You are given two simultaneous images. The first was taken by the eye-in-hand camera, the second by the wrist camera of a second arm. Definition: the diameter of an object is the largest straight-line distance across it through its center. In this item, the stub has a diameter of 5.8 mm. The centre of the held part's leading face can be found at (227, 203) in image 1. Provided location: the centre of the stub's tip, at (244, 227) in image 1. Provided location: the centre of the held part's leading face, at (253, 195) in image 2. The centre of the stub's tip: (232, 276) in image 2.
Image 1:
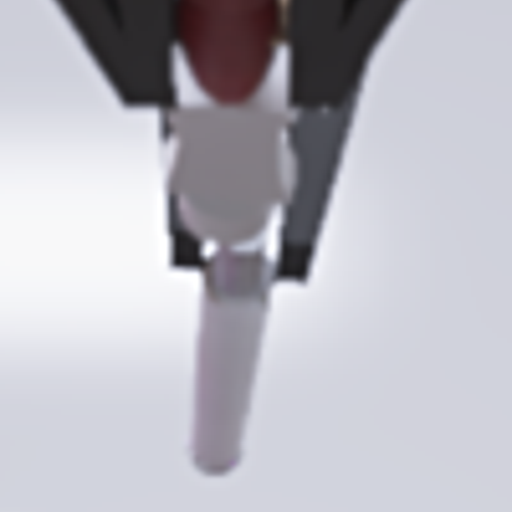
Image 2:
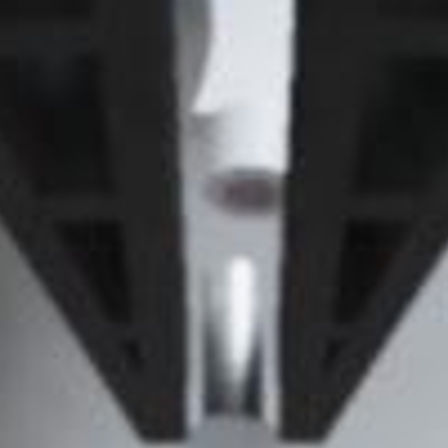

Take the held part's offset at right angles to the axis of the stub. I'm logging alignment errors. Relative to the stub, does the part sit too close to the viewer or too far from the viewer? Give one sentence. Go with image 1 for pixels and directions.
It sits too close to the viewer.
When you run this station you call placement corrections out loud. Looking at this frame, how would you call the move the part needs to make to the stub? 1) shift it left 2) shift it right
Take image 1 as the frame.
2
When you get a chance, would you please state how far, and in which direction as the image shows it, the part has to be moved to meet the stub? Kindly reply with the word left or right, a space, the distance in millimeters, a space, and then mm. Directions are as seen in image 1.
right 2.0 mm
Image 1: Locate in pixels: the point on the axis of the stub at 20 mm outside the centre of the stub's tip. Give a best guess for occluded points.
(252, 163)
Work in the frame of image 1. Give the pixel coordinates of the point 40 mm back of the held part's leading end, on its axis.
(229, 46)
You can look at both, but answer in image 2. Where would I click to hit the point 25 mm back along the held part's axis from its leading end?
(259, 16)
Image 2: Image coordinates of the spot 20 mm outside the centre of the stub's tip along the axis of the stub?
(232, 119)
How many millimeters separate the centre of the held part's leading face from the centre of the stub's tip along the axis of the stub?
10.9 mm
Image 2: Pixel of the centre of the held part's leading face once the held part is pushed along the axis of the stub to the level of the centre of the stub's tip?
(253, 283)
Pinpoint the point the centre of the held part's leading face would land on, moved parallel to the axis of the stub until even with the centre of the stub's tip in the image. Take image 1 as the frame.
(224, 235)
